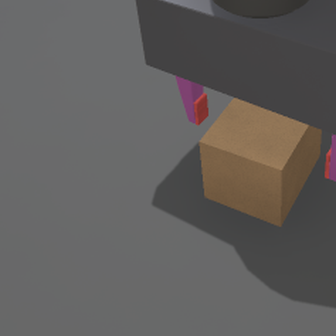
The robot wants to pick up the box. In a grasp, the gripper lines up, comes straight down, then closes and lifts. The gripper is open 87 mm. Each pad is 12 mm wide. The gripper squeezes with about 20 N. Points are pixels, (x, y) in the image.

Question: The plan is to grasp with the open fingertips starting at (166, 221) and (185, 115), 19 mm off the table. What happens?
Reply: The fingers miss it, and close on air.
